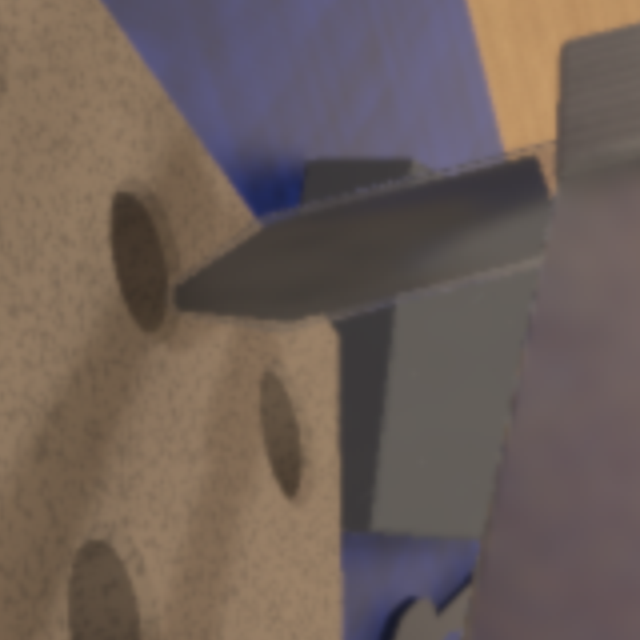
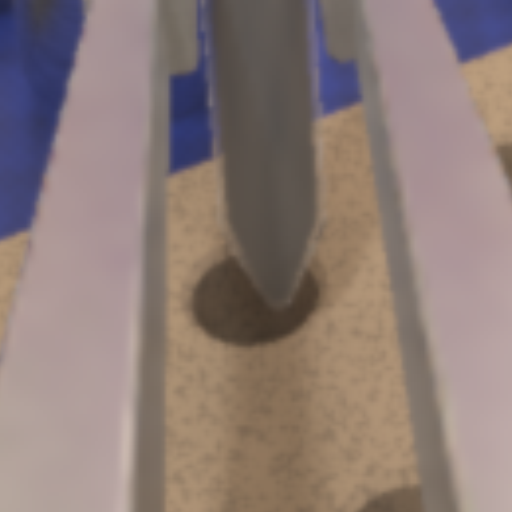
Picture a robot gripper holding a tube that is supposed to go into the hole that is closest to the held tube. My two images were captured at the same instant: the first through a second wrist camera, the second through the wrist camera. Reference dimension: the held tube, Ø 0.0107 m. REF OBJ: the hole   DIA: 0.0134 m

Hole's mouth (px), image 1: (147, 258)
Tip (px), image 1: (170, 301)
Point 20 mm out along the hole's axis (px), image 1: (353, 199)
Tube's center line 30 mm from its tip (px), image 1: (489, 217)
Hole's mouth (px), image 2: (253, 288)
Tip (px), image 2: (278, 299)
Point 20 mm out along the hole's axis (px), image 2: (234, 127)
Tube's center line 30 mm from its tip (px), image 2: (260, 42)
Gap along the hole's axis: 2 mm
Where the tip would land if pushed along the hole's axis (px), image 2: (280, 316)
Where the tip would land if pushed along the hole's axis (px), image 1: (147, 307)
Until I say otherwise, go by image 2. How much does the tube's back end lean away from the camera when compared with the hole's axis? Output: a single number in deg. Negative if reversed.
+1
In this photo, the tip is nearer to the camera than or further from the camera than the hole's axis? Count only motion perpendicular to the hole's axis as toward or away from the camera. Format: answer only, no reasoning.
Nearer
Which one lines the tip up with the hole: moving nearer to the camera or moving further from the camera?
Further
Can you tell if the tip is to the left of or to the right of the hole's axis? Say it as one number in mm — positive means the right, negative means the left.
+2
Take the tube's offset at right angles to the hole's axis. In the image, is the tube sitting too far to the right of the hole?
Yes
